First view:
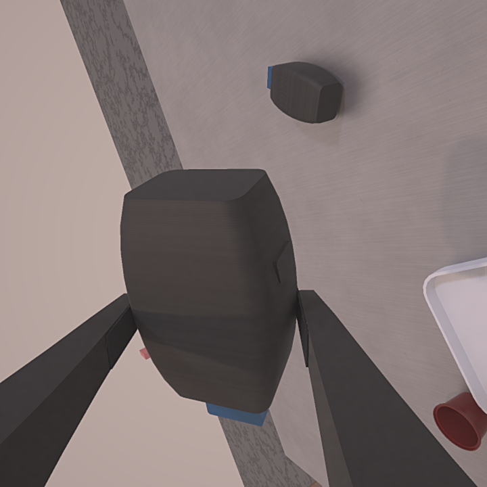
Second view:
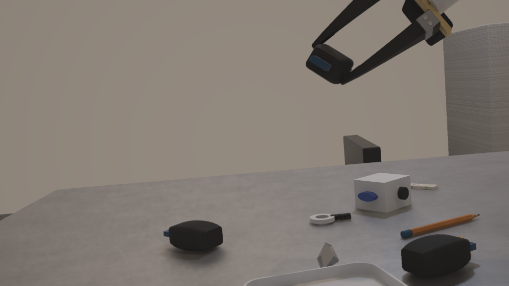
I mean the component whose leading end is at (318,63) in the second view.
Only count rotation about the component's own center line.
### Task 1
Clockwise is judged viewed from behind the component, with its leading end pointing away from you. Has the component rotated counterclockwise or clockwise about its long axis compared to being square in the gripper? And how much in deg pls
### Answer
clockwise, 19°
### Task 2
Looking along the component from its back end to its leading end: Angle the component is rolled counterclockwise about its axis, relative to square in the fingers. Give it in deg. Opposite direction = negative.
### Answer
-19
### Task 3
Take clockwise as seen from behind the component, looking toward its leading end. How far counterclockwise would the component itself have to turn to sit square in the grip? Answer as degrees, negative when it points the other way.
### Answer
19
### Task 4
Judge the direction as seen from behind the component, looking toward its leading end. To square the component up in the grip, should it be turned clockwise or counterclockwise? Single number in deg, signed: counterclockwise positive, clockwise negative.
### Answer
19
